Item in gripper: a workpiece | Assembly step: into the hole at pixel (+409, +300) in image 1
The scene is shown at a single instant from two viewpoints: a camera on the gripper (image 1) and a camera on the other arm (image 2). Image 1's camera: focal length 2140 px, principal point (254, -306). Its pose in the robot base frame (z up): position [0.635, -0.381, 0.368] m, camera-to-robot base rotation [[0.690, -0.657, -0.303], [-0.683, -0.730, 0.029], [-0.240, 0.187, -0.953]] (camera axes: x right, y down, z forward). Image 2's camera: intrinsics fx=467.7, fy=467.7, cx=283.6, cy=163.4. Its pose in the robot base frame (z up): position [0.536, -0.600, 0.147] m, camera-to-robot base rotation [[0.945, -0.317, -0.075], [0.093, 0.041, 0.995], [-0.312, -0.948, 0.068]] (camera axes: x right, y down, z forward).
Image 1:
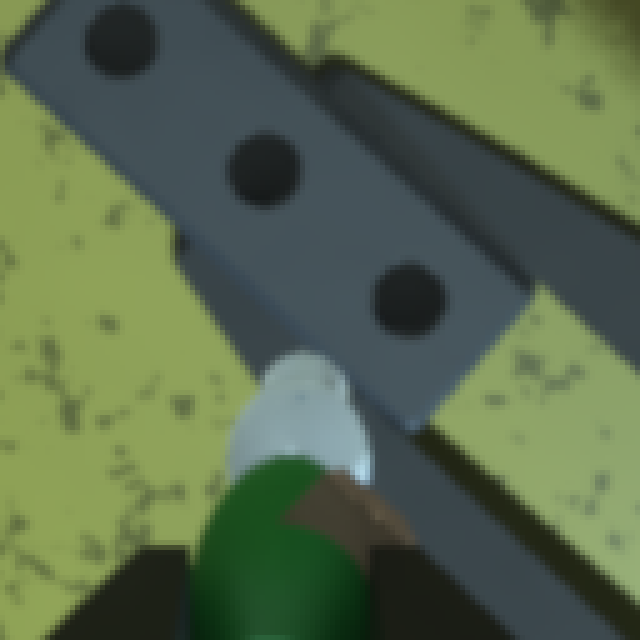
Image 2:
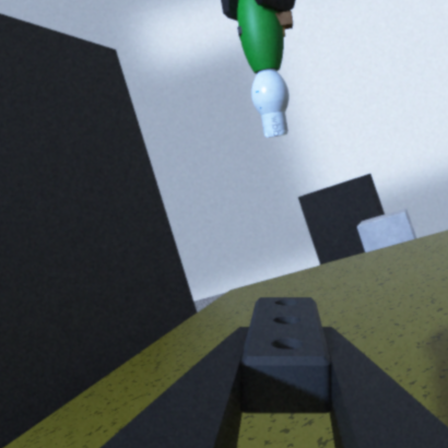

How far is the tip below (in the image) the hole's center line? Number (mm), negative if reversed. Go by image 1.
-8
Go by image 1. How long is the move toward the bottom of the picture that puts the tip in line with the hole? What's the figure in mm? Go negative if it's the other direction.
8
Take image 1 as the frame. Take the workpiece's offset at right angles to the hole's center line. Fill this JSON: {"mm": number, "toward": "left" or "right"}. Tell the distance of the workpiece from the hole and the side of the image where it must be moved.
{"mm": 15, "toward": "right"}
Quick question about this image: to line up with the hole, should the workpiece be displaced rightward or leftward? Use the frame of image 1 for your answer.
It should be displaced rightward.
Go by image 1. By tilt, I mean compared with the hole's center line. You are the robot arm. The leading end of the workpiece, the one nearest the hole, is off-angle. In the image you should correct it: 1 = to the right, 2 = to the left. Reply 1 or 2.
2
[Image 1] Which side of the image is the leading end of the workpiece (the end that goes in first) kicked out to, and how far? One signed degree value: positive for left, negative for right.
-3.4°
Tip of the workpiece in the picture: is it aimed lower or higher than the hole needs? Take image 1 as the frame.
higher
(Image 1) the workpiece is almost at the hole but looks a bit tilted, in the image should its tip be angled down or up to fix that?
its tip should be angled down.
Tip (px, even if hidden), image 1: (305, 389)
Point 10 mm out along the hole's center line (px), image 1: (413, 319)
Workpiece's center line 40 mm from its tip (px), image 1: (282, 596)
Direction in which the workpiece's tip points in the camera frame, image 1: [0.07, -0.12, 0.99]
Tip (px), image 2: (276, 136)
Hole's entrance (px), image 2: (287, 343)
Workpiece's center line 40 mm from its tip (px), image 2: (260, 27)
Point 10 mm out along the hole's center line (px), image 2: (287, 312)
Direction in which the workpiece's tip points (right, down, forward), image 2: [0.15, 0.99, 0.01]
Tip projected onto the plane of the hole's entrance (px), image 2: (276, 327)
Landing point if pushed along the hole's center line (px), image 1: (299, 238)
